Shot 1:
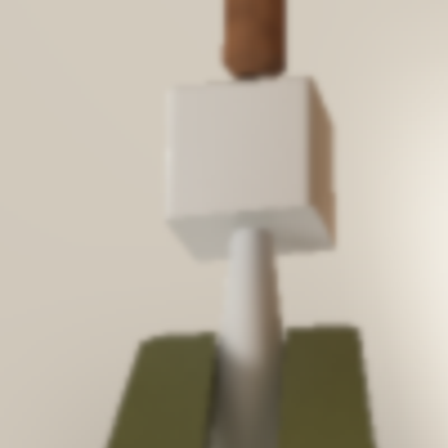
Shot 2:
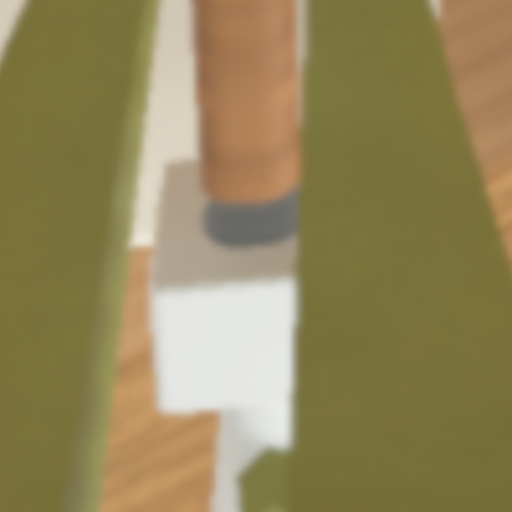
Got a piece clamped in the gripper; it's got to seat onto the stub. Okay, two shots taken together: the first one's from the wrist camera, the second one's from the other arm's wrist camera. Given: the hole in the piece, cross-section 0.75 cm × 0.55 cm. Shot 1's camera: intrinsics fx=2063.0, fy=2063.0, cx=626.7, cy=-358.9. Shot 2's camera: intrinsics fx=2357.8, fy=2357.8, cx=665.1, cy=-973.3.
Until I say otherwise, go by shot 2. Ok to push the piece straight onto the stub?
Yes. It's lined up and straight, so push it straight on.
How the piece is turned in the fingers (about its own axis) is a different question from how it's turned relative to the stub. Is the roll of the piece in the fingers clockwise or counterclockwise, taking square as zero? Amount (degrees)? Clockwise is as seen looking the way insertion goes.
Counterclockwise, 7 degrees
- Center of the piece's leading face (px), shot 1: (254, 106)
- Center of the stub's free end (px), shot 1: (254, 79)
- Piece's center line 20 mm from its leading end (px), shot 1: (251, 352)
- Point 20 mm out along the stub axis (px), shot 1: (252, 321)
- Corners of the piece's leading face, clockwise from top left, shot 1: (166, 85), (312, 73), (335, 126), (199, 137)
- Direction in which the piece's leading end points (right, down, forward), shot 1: [-0.08, -0.86, 0.51]
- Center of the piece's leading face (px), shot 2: (255, 215)
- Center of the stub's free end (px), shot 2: (251, 188)
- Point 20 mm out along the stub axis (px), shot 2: (260, 407)
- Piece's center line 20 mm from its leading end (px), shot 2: (263, 432)
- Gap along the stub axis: 2 mm
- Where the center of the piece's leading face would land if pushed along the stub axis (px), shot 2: (253, 187)
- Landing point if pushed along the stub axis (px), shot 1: (254, 78)
